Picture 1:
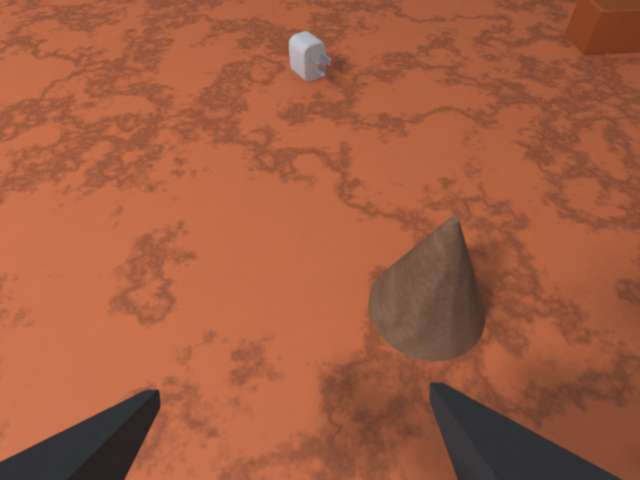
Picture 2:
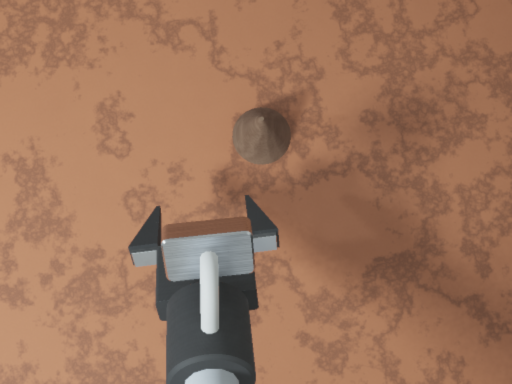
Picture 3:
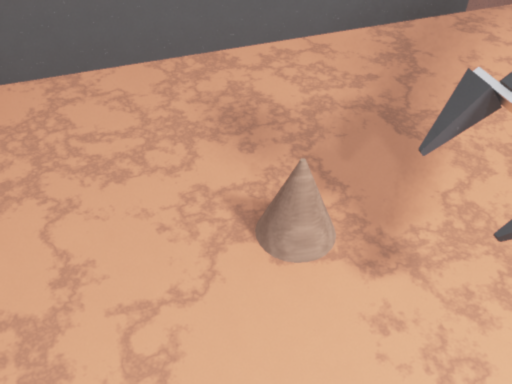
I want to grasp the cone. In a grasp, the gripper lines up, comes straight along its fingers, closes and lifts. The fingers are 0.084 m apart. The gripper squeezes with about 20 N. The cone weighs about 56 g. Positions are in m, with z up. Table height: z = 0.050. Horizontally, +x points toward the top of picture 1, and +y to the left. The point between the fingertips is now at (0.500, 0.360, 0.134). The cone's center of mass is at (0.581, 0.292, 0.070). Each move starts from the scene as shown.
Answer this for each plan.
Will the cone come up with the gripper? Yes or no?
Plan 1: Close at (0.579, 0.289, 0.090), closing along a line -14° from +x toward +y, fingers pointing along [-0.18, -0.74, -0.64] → Yes
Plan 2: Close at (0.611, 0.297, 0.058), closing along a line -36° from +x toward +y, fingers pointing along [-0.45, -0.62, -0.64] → No
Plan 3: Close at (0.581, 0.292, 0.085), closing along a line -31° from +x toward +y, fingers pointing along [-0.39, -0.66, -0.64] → Yes
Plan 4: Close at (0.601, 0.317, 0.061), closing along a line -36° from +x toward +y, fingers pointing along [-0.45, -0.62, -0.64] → No
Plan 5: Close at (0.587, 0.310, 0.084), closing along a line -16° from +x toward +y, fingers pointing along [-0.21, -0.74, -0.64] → No
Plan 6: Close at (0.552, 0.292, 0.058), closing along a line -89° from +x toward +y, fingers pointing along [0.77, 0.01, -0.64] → No
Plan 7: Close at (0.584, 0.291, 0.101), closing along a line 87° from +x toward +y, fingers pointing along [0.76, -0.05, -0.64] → Yes
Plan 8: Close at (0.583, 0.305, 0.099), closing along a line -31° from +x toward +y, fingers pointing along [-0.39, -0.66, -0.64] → No
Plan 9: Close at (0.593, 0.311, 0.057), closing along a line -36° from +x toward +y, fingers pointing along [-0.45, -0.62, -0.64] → No
